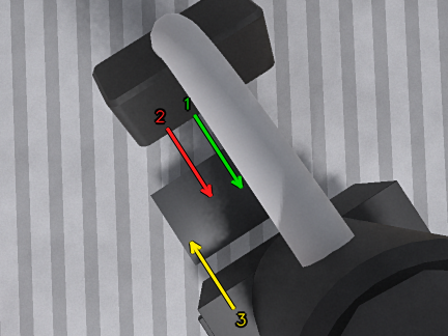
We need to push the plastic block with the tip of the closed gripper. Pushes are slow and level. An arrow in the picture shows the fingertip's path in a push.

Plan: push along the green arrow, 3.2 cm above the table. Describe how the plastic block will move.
It slides, and turns clockwise by about 35° (seen from above).

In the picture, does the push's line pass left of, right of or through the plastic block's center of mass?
Right of it

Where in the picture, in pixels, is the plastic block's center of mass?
(214, 202)

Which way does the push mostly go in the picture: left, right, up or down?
down

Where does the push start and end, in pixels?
From (195, 115) to (240, 186)
